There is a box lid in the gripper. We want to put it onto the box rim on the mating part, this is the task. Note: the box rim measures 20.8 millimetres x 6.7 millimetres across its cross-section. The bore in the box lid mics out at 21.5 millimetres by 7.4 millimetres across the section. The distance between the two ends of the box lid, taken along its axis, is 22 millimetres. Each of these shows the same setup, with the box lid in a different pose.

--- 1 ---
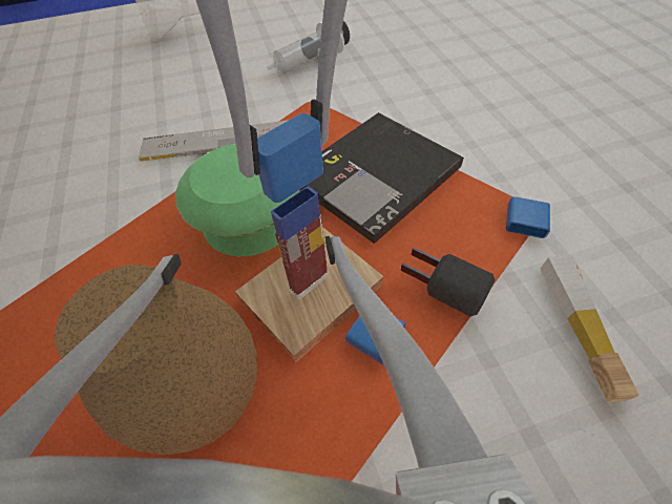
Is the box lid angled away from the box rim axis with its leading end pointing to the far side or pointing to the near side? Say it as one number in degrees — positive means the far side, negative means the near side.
0
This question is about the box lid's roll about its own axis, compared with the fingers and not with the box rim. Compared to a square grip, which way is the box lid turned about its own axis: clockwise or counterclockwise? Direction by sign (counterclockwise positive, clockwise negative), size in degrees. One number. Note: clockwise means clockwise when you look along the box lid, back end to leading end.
0
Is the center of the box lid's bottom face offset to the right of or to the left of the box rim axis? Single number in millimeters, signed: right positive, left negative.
1.2
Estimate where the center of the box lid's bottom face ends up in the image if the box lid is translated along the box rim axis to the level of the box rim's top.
[298, 209]

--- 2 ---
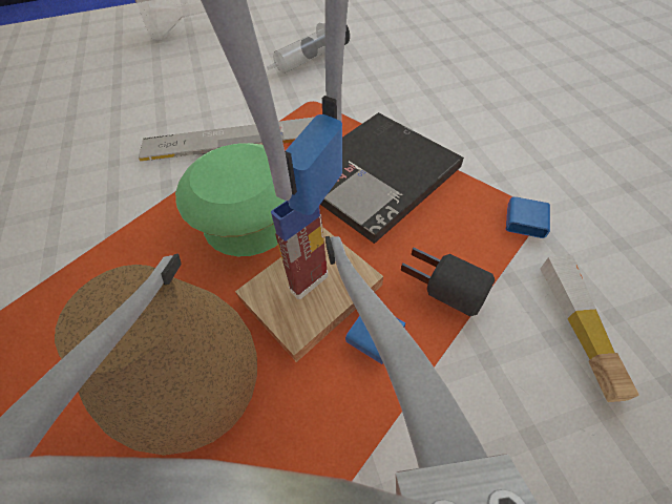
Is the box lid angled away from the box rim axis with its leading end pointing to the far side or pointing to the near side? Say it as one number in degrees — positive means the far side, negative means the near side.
5
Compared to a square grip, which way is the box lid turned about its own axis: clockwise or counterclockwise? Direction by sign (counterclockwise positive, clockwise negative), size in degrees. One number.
0
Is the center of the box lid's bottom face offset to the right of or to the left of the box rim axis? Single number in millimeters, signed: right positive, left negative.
9.0
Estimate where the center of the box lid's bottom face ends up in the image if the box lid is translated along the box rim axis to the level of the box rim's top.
[320, 224]

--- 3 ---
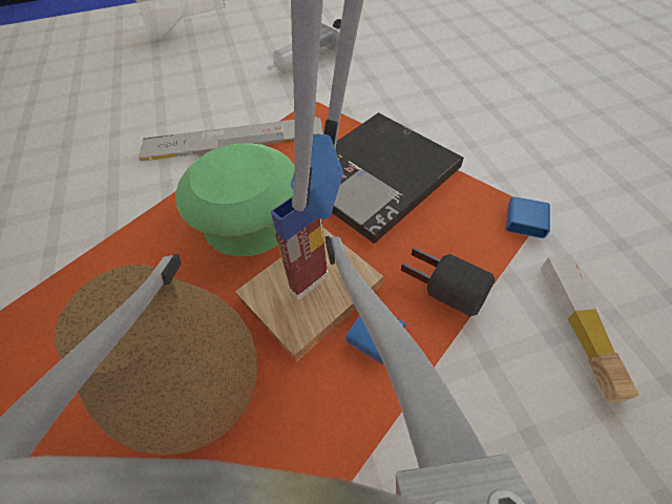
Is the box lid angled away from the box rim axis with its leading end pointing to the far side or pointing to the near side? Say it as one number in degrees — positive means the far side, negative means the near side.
11
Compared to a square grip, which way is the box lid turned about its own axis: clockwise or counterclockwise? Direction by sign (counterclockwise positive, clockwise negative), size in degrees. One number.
-2
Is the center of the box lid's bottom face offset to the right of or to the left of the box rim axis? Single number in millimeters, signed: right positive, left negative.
13.3
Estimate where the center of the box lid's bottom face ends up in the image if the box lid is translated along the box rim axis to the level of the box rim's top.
[326, 198]

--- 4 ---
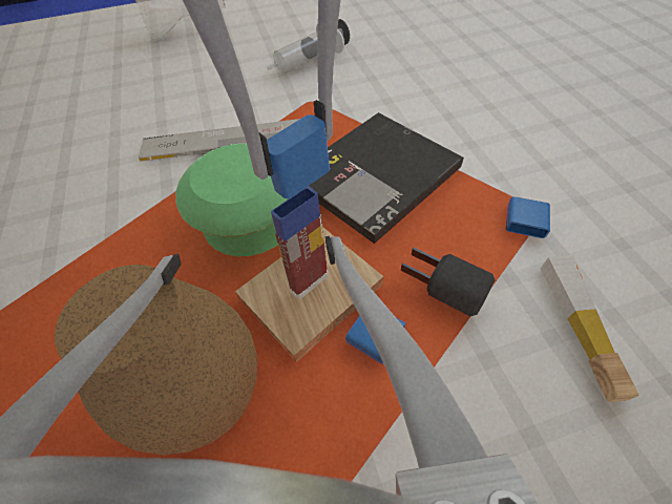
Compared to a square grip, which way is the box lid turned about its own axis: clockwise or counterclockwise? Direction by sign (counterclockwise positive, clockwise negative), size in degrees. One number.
0
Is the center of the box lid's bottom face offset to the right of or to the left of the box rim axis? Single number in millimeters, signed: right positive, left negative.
4.8
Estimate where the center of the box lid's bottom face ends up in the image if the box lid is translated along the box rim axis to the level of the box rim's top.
[305, 194]

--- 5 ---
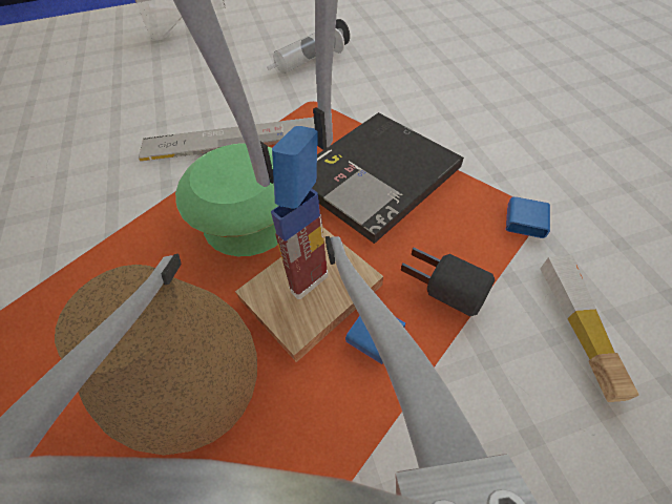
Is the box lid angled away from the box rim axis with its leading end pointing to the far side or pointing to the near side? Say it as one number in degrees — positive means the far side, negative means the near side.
-12
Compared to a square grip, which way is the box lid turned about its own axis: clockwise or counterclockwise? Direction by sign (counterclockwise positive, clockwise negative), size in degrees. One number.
30
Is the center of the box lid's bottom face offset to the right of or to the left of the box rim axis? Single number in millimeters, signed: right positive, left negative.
1.5
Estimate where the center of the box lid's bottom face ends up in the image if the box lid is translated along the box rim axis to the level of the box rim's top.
[298, 203]

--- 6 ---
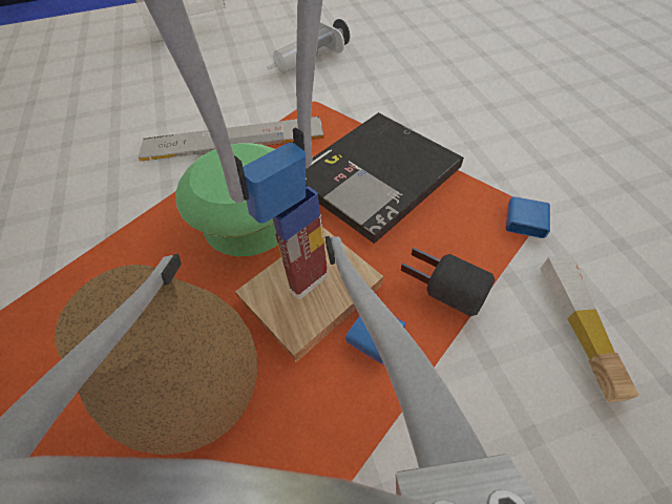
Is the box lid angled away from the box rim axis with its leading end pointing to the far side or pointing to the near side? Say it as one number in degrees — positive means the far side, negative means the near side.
2
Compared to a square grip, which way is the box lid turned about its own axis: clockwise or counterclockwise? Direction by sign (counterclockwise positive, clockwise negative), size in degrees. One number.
2
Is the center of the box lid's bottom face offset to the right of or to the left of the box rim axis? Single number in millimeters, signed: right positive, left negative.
-6.8
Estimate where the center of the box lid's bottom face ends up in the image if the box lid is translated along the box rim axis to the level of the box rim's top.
[279, 210]

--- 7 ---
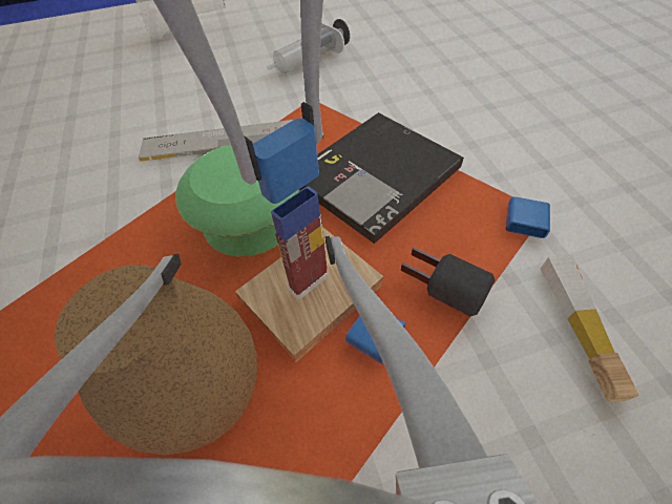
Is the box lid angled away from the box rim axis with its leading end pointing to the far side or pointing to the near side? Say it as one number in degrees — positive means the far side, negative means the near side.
0
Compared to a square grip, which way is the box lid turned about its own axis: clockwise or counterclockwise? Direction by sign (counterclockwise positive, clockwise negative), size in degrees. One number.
0
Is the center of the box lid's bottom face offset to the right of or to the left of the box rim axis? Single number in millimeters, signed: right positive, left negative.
0.0
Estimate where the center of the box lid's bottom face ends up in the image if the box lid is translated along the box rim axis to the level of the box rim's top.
[294, 202]

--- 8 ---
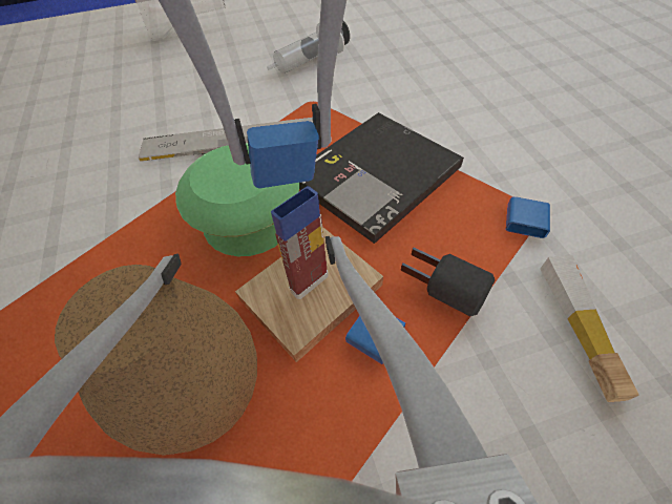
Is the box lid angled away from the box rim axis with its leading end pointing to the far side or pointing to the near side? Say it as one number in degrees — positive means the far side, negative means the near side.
9
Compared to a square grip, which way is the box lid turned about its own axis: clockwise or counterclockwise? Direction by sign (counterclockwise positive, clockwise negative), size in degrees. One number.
0
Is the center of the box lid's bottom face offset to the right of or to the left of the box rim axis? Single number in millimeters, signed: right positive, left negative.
-2.6
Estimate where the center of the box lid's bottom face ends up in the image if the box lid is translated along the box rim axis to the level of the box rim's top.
[287, 197]
